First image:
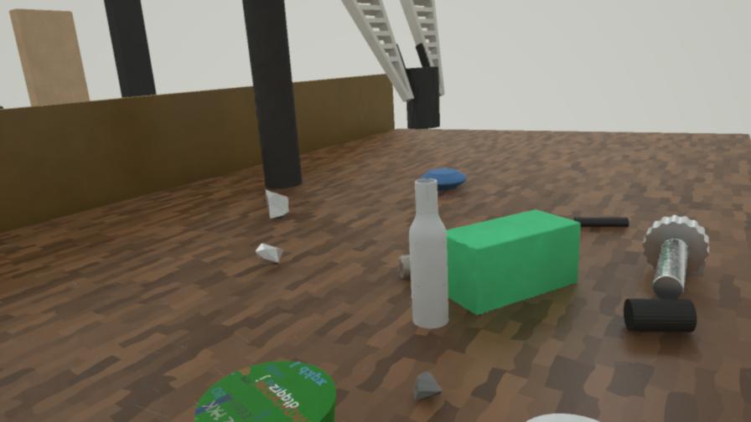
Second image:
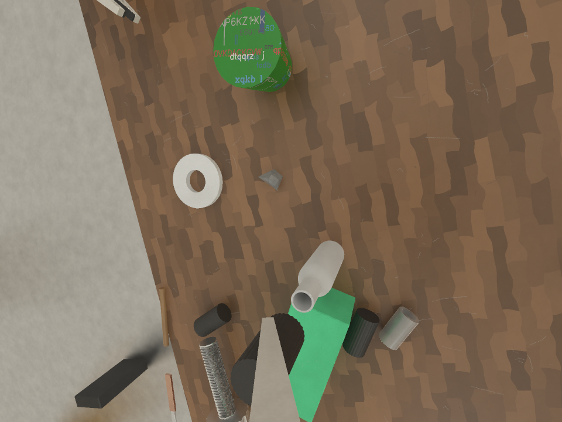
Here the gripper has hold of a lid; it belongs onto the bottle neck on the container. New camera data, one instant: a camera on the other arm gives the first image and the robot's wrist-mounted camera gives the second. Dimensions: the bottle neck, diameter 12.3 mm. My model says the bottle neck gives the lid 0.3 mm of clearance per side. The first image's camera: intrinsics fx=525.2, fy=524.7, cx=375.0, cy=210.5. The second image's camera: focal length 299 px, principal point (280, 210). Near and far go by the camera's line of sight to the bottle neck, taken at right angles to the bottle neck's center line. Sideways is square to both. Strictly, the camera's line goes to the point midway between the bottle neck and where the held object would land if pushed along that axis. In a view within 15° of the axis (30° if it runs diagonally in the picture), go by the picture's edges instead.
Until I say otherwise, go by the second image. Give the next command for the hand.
It's lined up and straight, so slide it straight on.
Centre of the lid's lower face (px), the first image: (423, 127)
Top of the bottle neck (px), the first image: (425, 180)
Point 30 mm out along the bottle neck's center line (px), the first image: (423, 126)
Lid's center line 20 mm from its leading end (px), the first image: (422, 89)
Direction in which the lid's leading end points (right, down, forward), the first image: [0.06, 0.96, 0.27]
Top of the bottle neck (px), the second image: (302, 301)
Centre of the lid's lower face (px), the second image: (284, 332)
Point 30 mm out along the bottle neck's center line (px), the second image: (283, 332)
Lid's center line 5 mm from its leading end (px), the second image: (280, 339)
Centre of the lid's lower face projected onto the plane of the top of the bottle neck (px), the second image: (302, 301)
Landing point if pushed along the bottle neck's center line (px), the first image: (425, 180)
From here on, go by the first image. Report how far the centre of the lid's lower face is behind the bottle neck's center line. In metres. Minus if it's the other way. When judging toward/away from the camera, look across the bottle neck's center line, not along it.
0.0002
